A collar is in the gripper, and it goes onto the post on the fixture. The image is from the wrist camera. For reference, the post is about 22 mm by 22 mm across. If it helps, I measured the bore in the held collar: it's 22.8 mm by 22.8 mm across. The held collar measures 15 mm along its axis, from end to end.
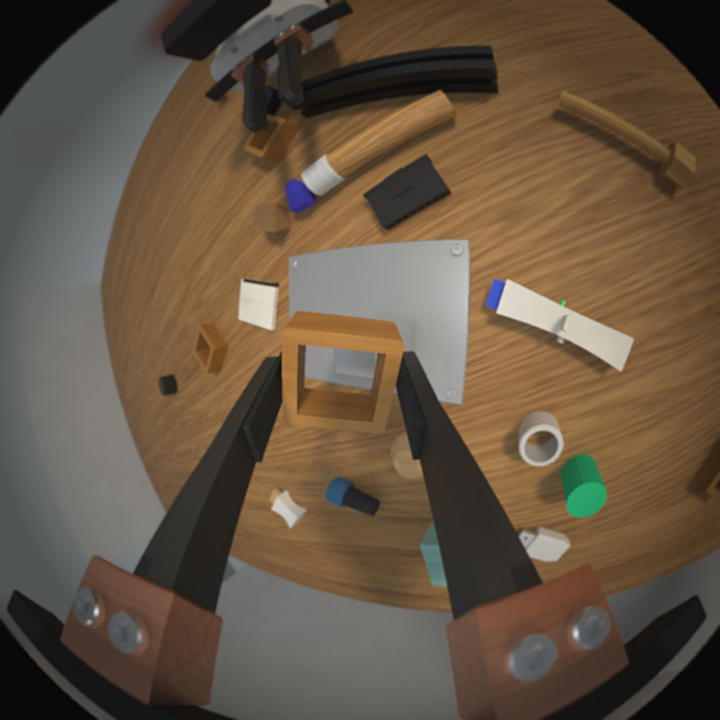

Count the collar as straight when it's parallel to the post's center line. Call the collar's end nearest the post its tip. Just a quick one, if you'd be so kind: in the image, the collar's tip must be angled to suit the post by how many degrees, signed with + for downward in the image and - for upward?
+24°

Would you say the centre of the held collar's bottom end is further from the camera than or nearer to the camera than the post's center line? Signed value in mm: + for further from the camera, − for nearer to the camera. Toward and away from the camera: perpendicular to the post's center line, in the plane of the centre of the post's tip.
-4.1

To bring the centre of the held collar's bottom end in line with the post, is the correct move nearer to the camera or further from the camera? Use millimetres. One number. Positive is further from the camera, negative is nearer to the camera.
4.1

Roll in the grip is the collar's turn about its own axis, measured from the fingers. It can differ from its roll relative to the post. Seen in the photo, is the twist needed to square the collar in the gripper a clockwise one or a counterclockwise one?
It's a counterclockwise twist.

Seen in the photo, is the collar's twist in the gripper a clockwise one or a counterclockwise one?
It's a clockwise twist.

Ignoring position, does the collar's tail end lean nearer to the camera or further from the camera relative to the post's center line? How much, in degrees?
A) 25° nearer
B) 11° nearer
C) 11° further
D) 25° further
A

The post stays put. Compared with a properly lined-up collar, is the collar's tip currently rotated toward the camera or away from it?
The tip is rotated 25° away from the camera.

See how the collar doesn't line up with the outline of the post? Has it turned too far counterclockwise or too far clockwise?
clockwise

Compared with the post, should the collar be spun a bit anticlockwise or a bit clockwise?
anticlockwise

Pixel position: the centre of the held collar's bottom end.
(340, 361)

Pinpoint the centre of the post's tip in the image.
(354, 352)

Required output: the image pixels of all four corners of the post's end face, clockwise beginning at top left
(334, 327), (375, 329), (375, 378), (335, 372)

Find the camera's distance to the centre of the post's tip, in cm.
10.3 cm

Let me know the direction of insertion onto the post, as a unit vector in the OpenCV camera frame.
[0.50, -0.20, 0.84]

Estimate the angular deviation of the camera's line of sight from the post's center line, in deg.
33°

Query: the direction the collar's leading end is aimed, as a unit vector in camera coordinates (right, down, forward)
[-0.03, -0.47, 0.88]

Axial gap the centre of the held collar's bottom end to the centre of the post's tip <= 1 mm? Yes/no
No

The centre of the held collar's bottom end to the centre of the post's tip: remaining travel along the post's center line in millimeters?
15.7 mm

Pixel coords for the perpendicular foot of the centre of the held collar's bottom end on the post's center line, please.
(329, 359)

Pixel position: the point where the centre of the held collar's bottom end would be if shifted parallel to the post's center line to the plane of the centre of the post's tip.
(364, 353)
